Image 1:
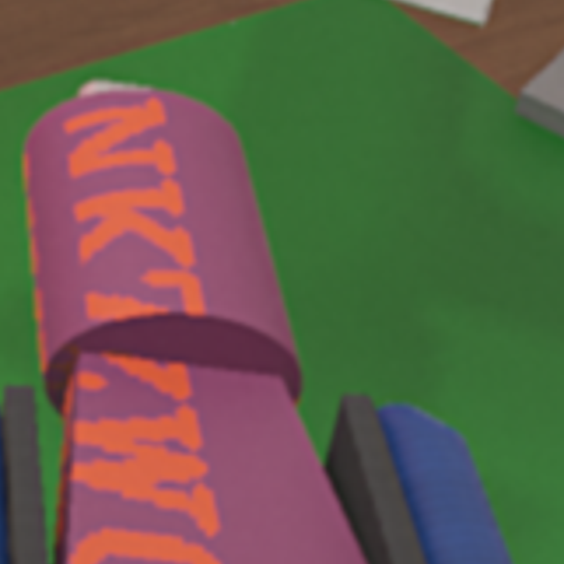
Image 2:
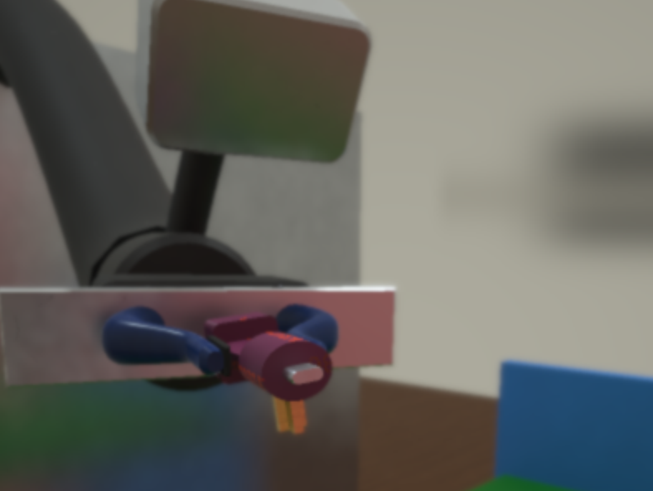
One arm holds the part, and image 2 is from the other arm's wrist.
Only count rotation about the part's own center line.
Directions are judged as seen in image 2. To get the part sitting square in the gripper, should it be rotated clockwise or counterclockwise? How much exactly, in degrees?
8° clockwise
